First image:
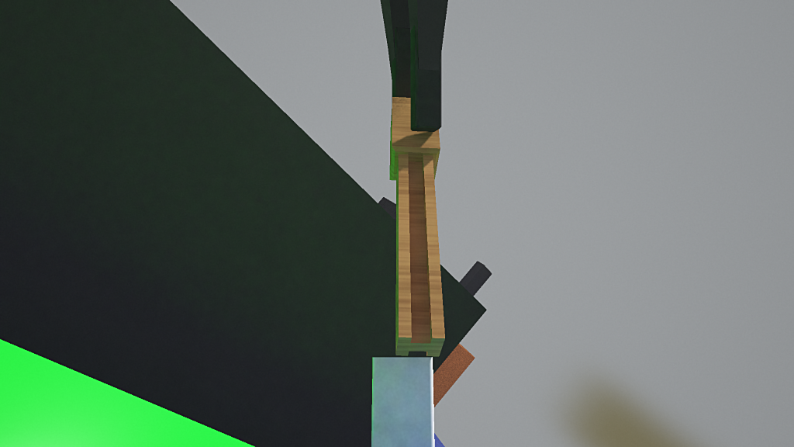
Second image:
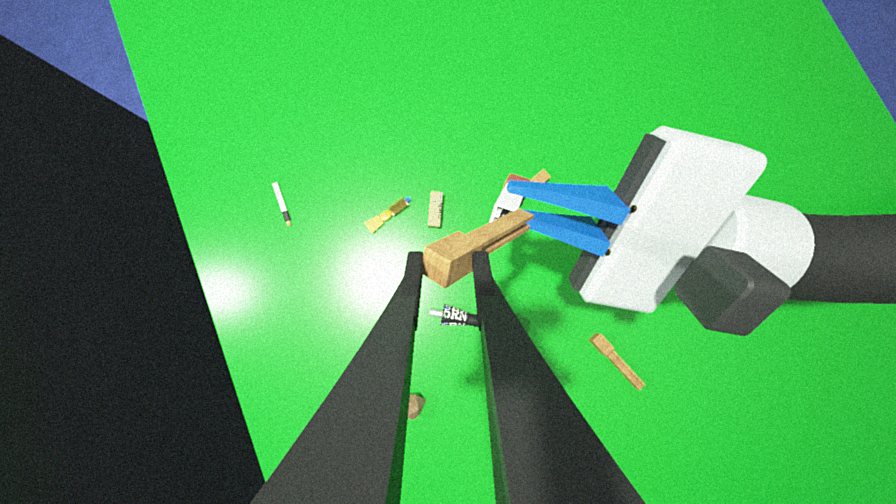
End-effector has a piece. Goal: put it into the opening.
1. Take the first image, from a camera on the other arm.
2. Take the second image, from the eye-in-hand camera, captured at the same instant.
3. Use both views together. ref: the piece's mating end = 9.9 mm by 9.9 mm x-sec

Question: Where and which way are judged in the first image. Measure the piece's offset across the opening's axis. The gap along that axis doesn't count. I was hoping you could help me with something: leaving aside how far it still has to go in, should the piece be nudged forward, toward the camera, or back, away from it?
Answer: back
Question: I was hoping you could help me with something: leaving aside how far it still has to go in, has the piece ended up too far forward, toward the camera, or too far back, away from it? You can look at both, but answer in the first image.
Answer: forward
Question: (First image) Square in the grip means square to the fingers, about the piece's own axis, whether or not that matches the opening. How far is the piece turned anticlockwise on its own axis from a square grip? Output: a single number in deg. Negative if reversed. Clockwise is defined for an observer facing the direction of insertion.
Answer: -12
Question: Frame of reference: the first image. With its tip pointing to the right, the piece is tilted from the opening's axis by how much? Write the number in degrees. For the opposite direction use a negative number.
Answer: 0
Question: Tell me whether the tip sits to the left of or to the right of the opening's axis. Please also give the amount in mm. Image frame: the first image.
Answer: 4 mm right
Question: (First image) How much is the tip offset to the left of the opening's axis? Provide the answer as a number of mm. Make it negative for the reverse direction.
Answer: -4
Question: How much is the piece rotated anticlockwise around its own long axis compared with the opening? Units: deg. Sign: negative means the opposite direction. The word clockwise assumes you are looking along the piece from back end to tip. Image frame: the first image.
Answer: 3
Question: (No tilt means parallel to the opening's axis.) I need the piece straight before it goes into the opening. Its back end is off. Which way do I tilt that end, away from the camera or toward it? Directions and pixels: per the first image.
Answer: Toward the camera.
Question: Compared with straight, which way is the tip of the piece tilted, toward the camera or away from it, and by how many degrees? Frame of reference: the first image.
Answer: Toward the camera, 21°
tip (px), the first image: [419, 347]
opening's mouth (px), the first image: [402, 357]
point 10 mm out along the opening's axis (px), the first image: [402, 315]
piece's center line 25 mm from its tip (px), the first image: [416, 253]
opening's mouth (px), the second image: [503, 216]
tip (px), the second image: [524, 219]
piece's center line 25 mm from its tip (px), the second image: [502, 231]
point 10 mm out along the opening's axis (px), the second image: [500, 223]
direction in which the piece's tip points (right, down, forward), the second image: [0.63, -0.32, 0.71]
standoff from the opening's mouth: 2 mm
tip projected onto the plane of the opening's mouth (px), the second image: [524, 217]
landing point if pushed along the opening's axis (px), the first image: [419, 356]
